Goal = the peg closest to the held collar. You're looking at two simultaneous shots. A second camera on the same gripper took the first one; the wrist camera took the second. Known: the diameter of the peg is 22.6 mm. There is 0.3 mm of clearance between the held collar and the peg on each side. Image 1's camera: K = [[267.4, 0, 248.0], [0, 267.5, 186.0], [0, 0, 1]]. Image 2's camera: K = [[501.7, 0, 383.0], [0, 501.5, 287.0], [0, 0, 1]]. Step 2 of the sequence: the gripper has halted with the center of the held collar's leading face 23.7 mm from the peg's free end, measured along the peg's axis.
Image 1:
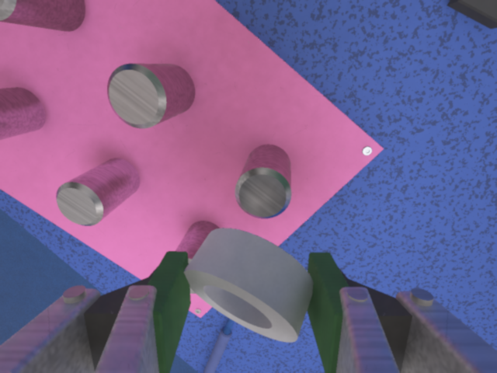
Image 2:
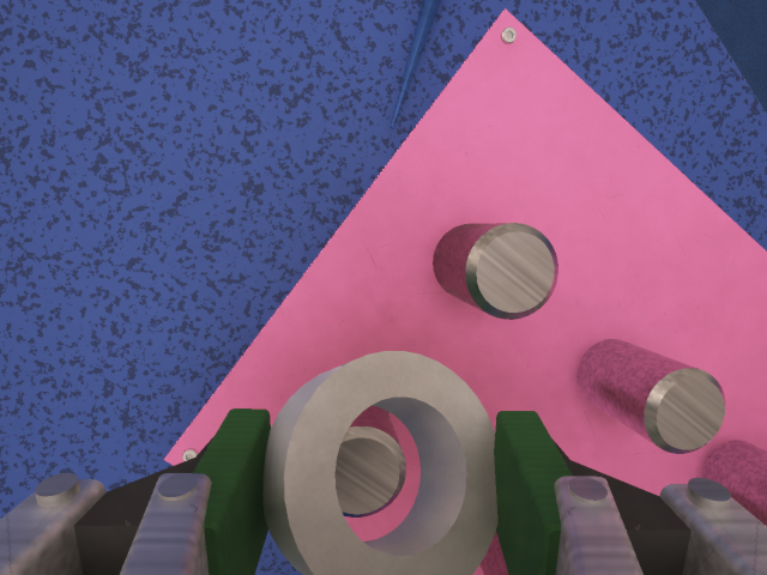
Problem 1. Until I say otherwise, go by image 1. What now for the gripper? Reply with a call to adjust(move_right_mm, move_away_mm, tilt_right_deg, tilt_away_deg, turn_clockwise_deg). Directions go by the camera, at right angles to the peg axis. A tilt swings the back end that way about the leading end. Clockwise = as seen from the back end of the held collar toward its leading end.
adjust(-2.6, -13.3, 16, -26, 0)
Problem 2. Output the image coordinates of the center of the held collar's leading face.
[257, 264]
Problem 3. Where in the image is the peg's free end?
[262, 196]
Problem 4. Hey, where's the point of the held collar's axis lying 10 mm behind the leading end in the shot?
[244, 292]
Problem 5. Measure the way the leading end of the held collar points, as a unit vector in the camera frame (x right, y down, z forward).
[0.45, -0.69, 0.57]
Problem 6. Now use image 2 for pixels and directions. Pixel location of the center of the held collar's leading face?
[365, 470]
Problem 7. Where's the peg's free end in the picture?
[359, 476]
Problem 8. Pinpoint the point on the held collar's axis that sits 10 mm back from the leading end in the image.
[390, 471]
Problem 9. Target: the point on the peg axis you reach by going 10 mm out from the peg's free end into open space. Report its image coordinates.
[363, 499]
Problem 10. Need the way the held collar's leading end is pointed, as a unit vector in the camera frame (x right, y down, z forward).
[-0.44, 0.29, 0.85]
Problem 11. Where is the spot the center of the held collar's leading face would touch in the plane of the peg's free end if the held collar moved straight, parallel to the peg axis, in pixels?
[355, 420]
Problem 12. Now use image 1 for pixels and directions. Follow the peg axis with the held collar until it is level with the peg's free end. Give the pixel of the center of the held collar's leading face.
[263, 225]
